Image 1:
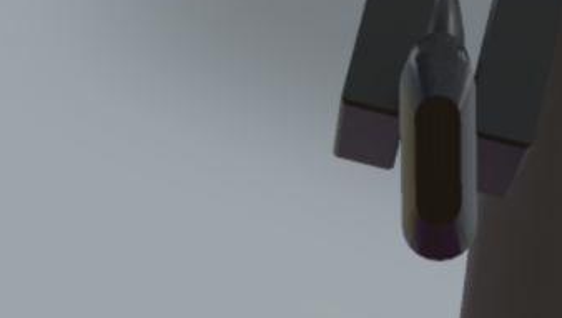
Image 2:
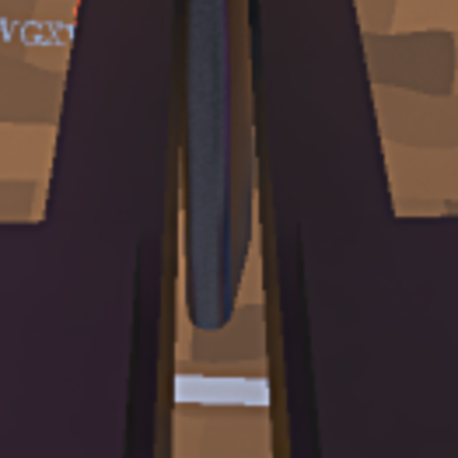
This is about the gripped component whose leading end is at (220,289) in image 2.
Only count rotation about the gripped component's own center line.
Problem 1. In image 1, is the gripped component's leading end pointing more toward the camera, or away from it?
Toward

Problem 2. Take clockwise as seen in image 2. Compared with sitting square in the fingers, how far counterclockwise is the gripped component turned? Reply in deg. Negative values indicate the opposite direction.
-15

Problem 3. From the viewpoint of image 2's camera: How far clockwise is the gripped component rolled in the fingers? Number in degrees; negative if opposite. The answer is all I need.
15
